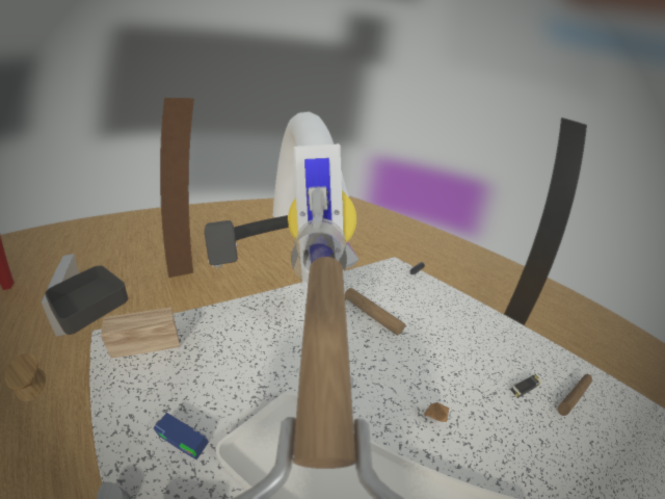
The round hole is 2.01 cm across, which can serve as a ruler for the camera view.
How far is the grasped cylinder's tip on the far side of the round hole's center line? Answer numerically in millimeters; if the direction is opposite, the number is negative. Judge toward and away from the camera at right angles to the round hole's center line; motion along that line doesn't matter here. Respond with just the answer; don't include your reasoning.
1.9
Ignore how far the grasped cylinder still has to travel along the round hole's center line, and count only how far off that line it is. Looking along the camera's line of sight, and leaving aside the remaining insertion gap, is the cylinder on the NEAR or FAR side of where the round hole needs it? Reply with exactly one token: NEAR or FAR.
FAR
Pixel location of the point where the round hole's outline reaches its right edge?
(335, 261)
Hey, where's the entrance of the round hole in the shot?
(318, 260)
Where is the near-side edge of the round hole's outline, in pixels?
(319, 244)
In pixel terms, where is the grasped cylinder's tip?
(326, 270)
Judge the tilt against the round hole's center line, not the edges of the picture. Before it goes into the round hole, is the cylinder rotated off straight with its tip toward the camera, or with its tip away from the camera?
It's rotated with its tip toward the camera.
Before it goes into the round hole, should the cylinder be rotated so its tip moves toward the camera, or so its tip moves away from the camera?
It should be rotated so its tip moves away from the camera.
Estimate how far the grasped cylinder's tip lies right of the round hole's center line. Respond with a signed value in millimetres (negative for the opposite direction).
4.5
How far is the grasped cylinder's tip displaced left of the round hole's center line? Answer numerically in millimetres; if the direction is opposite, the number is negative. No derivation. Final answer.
-4.5
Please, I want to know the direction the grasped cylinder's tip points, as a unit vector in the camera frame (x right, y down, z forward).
[-0.01, -0.52, 0.85]
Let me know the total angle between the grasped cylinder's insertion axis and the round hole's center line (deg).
14
